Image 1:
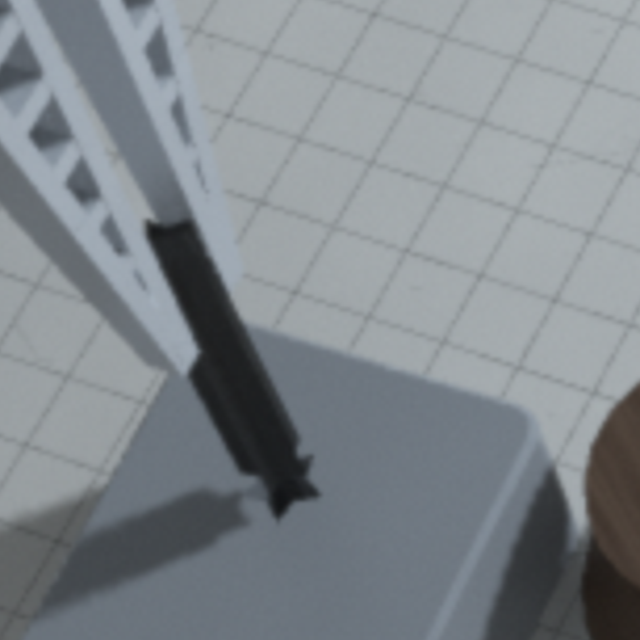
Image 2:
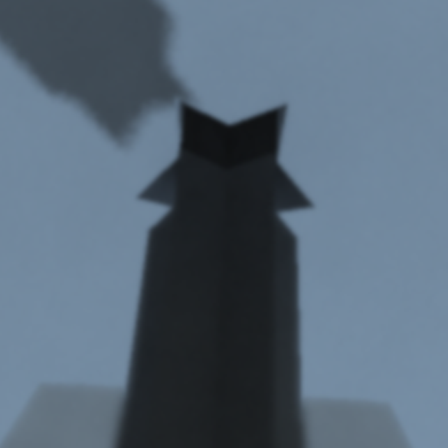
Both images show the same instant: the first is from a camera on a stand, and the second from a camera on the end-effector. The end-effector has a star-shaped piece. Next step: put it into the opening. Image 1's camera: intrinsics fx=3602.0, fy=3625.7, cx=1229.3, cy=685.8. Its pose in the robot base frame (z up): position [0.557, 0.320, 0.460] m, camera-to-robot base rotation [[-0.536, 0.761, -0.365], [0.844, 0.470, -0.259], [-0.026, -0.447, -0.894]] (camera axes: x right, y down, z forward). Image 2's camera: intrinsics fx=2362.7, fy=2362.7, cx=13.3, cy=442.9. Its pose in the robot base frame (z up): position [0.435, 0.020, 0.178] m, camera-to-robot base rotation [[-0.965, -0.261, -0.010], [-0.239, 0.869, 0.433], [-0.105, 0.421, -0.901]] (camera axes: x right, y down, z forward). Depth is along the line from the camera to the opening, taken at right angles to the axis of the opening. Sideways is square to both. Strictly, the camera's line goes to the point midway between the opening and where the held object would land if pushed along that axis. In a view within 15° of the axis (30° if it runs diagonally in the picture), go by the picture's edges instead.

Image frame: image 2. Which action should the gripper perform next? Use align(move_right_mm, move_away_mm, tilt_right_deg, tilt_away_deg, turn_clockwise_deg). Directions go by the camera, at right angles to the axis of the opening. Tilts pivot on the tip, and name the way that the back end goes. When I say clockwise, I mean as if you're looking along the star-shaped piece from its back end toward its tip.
align(0.0, -0.5, 0, 0, 0)
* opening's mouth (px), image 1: (283, 484)
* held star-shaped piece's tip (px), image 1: (275, 464)
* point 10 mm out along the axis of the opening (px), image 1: (263, 447)
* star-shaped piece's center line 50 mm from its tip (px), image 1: (170, 259)
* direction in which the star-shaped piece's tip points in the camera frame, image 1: [0.02, 0.45, 0.89]
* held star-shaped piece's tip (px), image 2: (224, 211)
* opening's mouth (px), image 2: (226, 174)
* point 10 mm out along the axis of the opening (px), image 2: (222, 226)
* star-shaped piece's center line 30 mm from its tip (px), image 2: (212, 404)
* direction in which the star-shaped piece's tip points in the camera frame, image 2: [0.10, -0.42, 0.90]
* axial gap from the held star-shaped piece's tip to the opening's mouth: 5.8 mm
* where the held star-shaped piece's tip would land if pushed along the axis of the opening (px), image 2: (226, 181)
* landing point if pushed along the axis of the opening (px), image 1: (286, 485)
